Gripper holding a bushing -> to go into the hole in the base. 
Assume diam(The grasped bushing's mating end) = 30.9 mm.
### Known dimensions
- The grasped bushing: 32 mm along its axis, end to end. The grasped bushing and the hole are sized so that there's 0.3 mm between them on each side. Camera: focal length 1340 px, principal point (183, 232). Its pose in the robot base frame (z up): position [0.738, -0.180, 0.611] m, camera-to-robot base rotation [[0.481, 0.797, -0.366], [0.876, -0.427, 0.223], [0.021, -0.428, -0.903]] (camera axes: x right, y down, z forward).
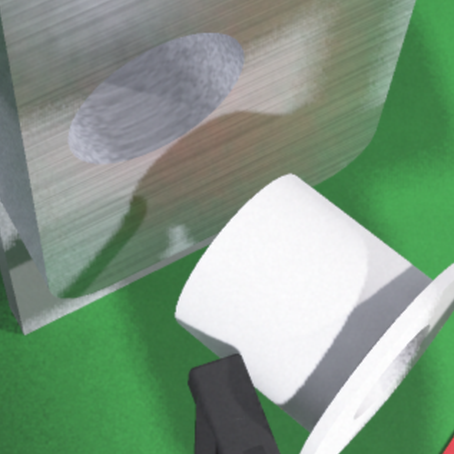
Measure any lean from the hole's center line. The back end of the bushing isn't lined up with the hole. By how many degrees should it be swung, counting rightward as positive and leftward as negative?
-19°

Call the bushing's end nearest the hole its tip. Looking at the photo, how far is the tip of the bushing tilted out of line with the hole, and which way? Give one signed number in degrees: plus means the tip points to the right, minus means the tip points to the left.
-19°

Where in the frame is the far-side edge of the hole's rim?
(179, 137)

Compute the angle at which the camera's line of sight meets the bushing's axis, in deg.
76°

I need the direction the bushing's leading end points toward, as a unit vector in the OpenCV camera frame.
[-0.75, -0.60, 0.29]

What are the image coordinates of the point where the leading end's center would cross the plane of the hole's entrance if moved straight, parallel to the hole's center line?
(173, 145)

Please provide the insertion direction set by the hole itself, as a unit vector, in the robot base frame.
[-1.00, 0.00, 0.00]

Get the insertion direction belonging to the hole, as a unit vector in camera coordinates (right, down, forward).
[-0.48, -0.80, 0.37]

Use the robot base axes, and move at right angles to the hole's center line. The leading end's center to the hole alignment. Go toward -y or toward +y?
-y

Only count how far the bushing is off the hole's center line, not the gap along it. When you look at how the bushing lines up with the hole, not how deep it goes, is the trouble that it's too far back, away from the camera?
Yes

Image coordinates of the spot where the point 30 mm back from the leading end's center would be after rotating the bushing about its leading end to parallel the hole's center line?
(333, 404)

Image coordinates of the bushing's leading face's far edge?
(249, 271)

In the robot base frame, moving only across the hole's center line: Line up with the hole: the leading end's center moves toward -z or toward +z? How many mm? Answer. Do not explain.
+z, 17 mm

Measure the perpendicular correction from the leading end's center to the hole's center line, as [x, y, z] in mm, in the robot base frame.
[0.0, -3.1, 17.1]

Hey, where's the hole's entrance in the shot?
(157, 101)

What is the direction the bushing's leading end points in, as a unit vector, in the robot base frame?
[-0.94, -0.33, -0.02]

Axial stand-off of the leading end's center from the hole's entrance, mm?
22 mm
